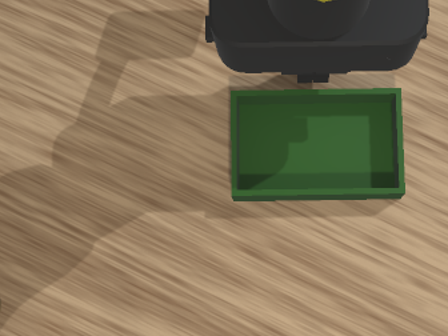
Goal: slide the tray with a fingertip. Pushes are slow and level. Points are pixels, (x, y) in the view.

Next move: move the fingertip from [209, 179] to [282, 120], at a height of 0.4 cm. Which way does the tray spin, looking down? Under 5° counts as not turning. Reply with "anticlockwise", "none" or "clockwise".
clockwise
